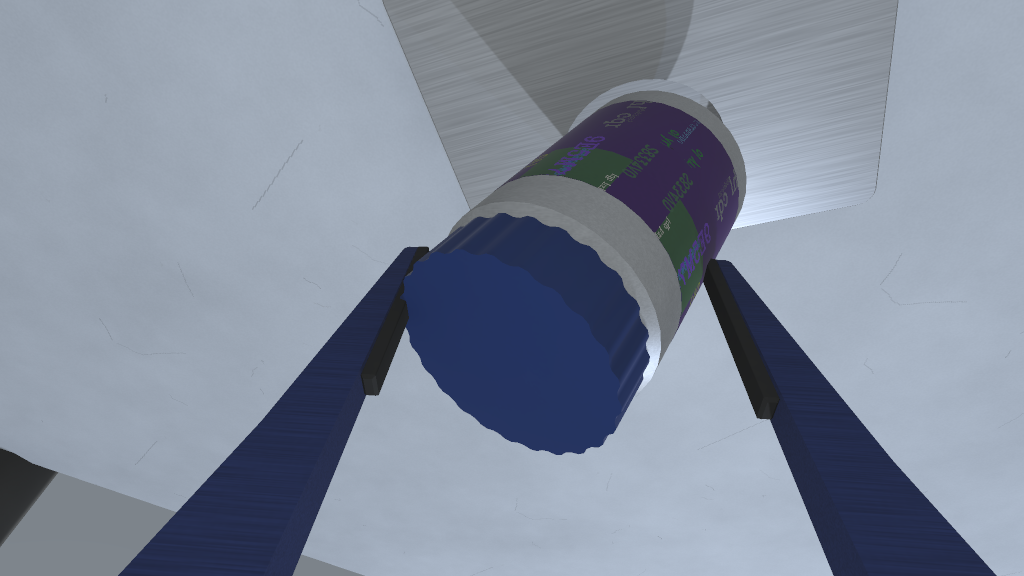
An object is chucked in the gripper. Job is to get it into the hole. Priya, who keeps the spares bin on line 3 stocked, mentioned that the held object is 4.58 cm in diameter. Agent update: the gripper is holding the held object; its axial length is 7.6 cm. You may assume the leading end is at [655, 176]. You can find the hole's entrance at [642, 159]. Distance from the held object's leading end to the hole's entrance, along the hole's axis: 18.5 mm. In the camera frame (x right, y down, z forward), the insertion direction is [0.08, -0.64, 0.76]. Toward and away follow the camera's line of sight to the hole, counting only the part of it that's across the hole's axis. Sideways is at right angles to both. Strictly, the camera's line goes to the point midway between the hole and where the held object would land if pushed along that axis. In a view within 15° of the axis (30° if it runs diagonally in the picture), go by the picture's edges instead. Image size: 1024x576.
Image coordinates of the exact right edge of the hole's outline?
[726, 136]
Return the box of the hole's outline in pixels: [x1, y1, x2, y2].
[562, 79, 726, 225]
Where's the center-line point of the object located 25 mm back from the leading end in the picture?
[618, 221]
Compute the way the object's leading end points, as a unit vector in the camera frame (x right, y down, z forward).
[0.52, -0.54, 0.66]
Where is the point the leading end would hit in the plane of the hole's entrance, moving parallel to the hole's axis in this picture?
[647, 144]
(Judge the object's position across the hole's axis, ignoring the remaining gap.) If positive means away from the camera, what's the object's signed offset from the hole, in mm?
-4 mm
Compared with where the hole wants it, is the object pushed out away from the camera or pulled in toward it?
Pulled in
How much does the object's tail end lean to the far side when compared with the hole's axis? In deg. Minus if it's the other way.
-11
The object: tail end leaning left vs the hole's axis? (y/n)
yes
